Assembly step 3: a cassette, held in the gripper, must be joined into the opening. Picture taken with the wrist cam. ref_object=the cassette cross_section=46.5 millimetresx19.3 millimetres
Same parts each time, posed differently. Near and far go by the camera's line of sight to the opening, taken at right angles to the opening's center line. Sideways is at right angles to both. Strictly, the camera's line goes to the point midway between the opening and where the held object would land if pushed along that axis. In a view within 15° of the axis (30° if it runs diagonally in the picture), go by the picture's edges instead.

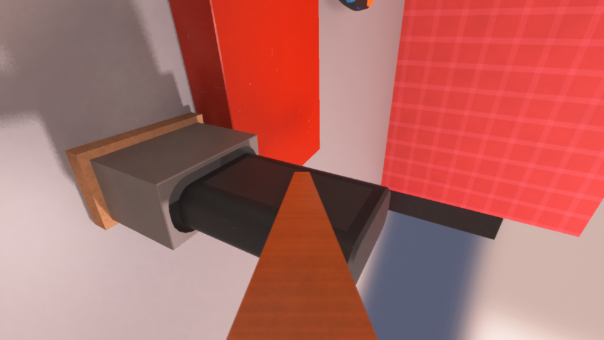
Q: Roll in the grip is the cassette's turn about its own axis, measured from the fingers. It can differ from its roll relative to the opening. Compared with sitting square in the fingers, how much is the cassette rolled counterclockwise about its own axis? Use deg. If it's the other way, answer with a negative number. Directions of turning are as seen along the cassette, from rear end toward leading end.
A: 0

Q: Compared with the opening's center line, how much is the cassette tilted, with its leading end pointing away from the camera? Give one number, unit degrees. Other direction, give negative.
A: 0

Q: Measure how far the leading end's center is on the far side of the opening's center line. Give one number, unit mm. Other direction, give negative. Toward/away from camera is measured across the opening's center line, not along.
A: 0.0
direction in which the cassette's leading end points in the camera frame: [-0.87, -0.22, 0.43]
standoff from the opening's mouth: 0.2 mm

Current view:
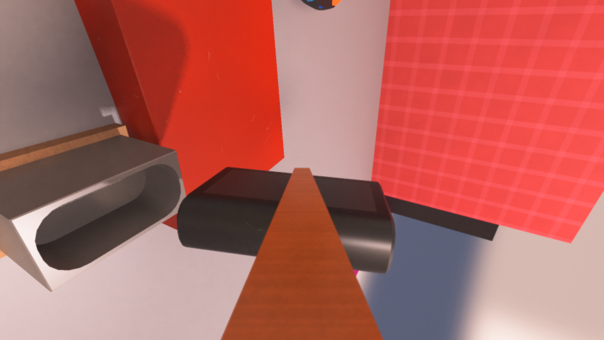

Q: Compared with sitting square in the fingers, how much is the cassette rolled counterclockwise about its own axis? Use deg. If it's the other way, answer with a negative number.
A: -10

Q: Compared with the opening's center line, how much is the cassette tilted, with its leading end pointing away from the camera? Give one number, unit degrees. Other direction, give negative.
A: -15

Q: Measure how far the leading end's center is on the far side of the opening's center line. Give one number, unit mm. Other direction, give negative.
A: 12.3
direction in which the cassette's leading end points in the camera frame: [-0.99, -0.10, 0.12]
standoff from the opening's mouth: 24.3 mm

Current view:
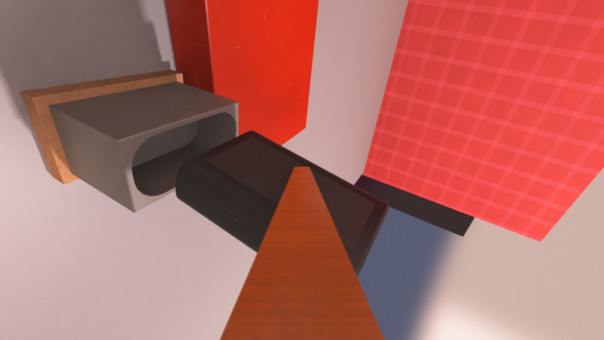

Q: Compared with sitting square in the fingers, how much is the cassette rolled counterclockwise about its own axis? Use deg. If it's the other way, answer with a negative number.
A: 0

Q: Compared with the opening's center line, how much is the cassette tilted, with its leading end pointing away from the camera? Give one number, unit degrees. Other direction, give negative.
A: -6

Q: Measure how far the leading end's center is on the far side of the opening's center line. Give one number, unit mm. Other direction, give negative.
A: 4.6
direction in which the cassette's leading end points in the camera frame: [-0.84, -0.47, 0.27]
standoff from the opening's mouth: 10.5 mm

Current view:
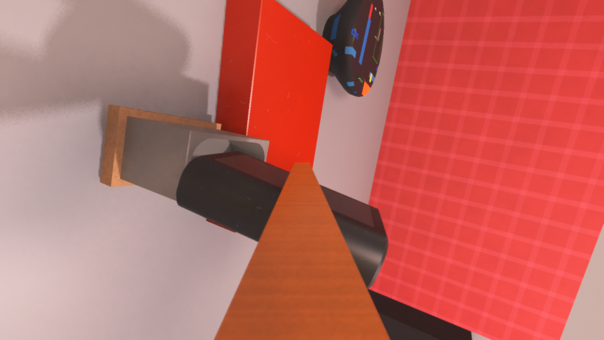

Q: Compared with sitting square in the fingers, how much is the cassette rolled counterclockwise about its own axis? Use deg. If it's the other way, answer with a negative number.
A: -21

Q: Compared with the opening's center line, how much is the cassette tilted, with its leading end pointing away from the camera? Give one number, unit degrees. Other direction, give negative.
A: -19

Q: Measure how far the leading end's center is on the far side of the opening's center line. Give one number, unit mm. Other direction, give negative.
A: -22.7
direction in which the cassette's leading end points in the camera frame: [-0.92, -0.38, 0.13]
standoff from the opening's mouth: 9.7 mm

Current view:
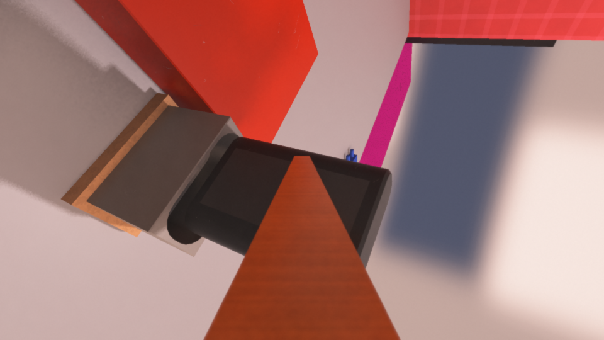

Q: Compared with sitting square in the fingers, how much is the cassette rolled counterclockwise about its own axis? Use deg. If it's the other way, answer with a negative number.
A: 32

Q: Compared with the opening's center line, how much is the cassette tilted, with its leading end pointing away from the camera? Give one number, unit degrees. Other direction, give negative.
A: 0

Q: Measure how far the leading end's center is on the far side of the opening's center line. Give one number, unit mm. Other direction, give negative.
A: 0.6
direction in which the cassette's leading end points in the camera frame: [-0.87, -0.22, 0.43]
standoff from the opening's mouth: 3.0 mm

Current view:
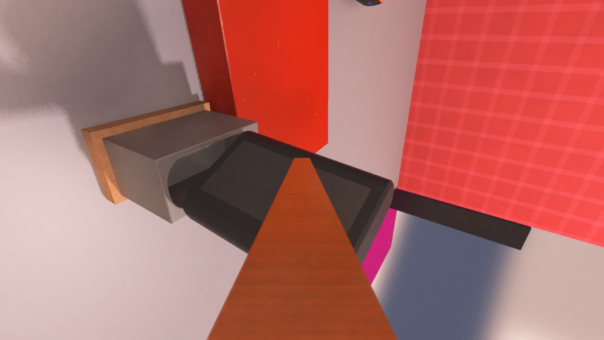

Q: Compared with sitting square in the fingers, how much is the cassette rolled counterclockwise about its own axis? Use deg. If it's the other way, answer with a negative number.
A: 26

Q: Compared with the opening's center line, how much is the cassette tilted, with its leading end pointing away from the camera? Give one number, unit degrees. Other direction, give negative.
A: -3

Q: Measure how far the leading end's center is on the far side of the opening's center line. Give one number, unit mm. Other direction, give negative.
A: -4.2
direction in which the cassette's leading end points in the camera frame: [-0.83, -0.33, 0.45]
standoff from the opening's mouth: 7.8 mm
